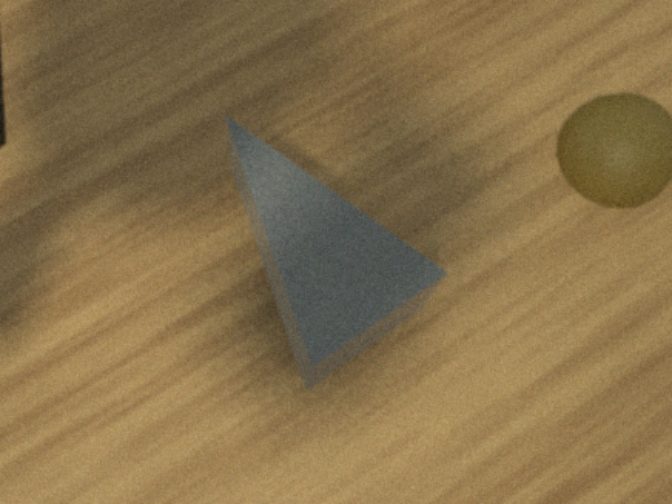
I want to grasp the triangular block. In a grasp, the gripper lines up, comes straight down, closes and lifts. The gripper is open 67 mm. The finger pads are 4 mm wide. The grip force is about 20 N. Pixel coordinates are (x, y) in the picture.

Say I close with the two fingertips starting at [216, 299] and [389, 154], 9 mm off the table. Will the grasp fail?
No
